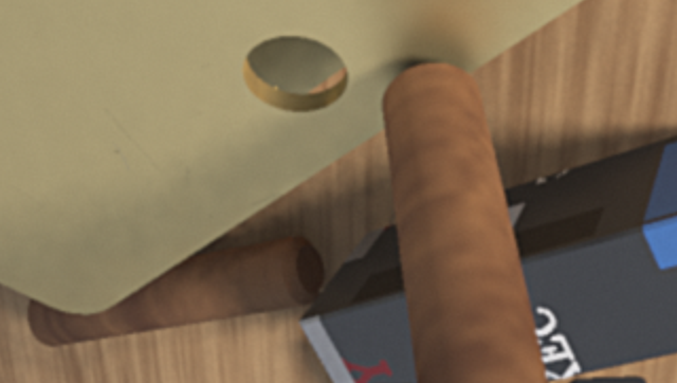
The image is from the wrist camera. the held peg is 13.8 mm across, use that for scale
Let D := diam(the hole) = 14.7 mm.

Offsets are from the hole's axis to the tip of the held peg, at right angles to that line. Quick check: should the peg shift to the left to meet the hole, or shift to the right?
It should shift to the left.

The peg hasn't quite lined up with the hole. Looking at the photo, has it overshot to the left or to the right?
It has overshot to the right.

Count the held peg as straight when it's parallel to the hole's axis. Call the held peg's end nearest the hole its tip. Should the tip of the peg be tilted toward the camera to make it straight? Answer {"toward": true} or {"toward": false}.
{"toward": true}

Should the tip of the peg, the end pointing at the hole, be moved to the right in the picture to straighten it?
Yes

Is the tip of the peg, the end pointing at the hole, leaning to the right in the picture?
No

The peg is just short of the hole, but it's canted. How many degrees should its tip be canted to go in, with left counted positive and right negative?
-6.3°
